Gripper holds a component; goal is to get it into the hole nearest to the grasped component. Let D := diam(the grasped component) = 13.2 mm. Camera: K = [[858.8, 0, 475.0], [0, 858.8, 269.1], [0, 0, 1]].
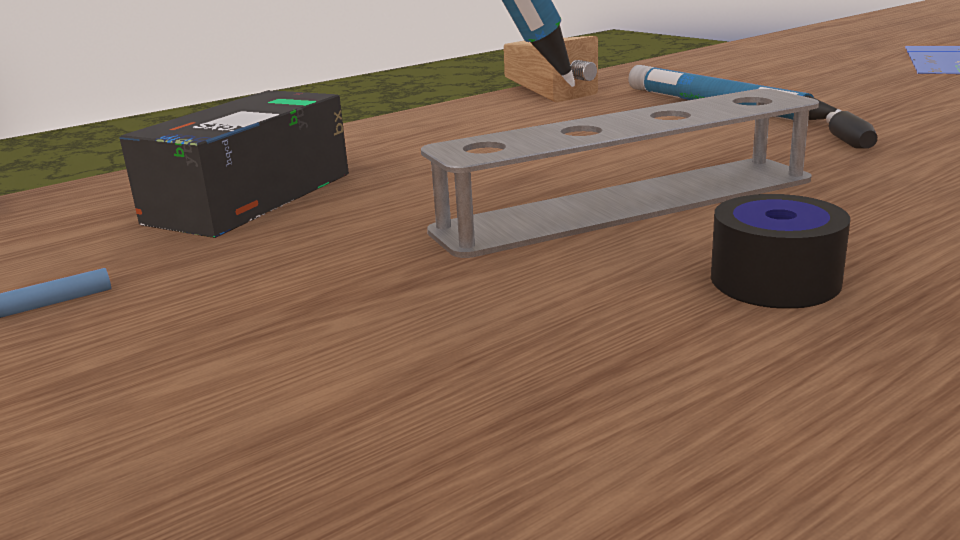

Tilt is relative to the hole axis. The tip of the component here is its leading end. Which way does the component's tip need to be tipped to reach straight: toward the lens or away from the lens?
Toward the lens, by 15.8°.
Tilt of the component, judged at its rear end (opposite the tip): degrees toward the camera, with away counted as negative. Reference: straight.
15.8°
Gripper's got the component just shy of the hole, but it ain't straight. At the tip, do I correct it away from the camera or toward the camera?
Toward
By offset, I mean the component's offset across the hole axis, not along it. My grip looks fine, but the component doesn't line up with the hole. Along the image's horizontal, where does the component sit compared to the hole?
To the left of it.
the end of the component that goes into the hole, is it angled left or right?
right
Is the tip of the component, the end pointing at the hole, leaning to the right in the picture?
Yes
